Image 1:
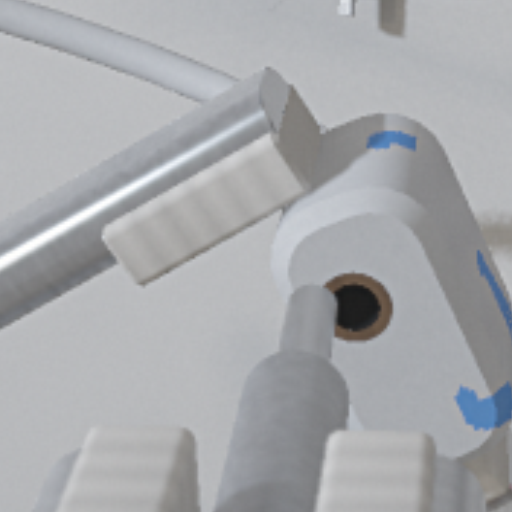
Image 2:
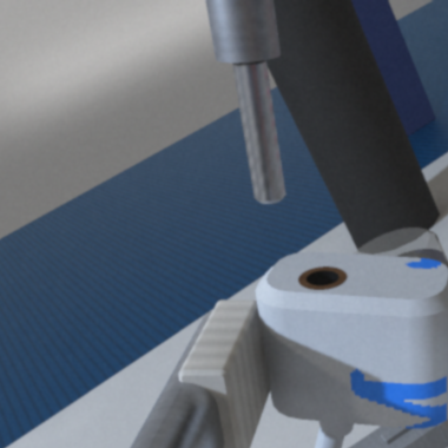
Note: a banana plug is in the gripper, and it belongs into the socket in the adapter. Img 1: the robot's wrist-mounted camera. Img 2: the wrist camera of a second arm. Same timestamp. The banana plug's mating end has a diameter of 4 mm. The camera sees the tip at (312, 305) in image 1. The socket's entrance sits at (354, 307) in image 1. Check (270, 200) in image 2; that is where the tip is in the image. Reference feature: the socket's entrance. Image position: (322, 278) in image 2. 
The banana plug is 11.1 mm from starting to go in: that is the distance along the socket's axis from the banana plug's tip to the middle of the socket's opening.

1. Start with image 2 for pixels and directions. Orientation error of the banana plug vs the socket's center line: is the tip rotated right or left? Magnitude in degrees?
Right, 1°
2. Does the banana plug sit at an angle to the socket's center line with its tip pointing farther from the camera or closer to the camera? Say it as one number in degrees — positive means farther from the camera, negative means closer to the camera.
-3
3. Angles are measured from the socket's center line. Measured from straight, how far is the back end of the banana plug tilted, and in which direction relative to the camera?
3°, away from the camera
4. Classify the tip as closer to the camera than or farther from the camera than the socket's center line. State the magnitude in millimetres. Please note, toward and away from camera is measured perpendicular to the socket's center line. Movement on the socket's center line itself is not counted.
Farther, 2.0 mm
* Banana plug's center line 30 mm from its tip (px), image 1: (282, 477)
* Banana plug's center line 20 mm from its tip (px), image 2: (245, 39)
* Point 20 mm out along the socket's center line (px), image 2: (308, 135)
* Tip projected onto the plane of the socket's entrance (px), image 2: (280, 275)
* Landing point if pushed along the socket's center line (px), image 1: (324, 248)
